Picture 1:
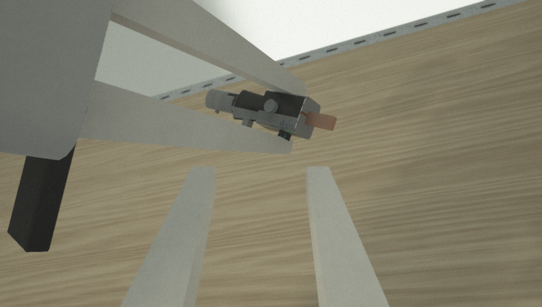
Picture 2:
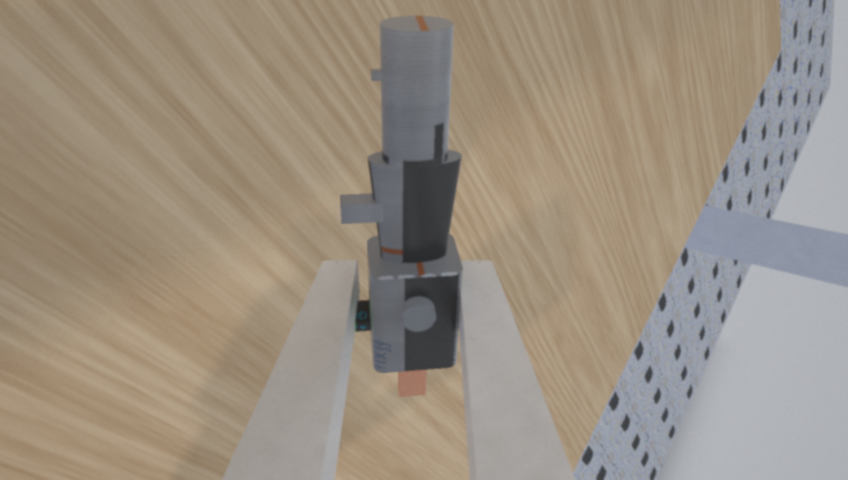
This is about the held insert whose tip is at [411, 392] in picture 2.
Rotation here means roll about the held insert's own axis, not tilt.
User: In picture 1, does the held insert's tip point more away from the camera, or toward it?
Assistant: Toward
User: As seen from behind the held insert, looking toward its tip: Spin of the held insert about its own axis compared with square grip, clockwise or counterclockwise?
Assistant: Counterclockwise
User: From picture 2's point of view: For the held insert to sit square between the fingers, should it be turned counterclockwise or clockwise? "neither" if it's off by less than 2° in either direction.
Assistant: Clockwise
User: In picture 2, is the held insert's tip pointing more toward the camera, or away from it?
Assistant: Away
